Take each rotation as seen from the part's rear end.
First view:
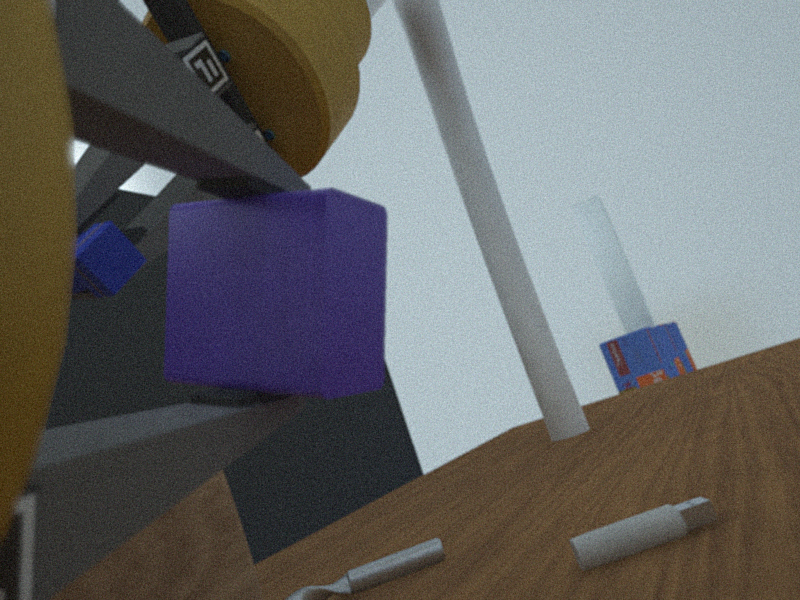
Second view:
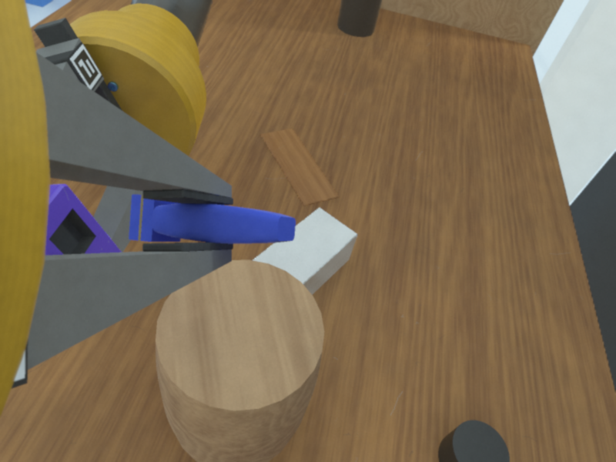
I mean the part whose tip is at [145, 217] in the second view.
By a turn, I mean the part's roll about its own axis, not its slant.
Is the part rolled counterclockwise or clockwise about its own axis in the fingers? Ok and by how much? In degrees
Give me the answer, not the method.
0°
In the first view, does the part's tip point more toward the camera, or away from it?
Toward
